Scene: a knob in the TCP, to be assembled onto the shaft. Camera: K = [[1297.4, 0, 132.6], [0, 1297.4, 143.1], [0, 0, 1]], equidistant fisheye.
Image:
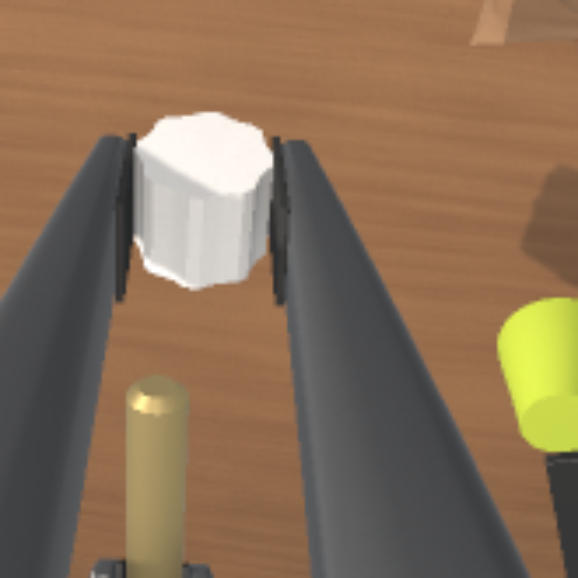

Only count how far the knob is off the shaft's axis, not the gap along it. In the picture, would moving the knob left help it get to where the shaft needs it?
Yes
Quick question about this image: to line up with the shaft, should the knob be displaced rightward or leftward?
It should be displaced leftward.
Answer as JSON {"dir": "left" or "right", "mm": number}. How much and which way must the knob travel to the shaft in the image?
{"dir": "left", "mm": 5}
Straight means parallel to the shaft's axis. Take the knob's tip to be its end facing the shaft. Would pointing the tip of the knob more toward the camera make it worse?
No
